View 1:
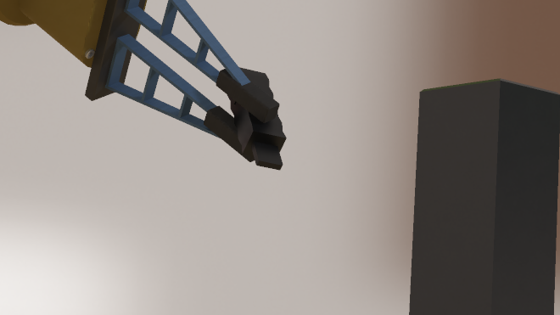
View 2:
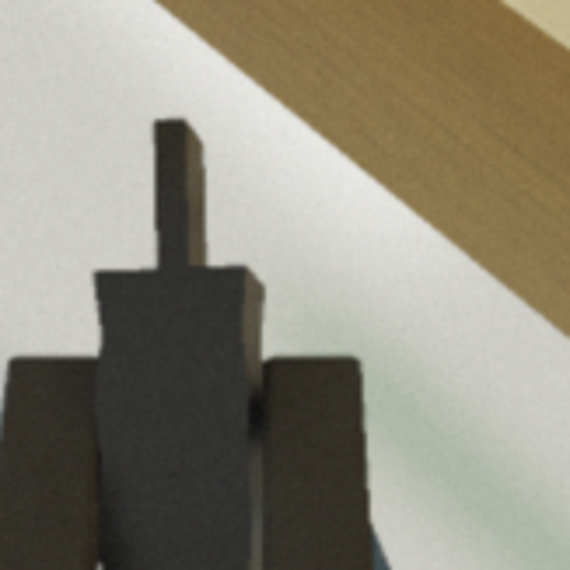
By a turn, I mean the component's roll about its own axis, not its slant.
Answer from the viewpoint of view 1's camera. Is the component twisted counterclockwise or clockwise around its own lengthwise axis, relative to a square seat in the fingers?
clockwise
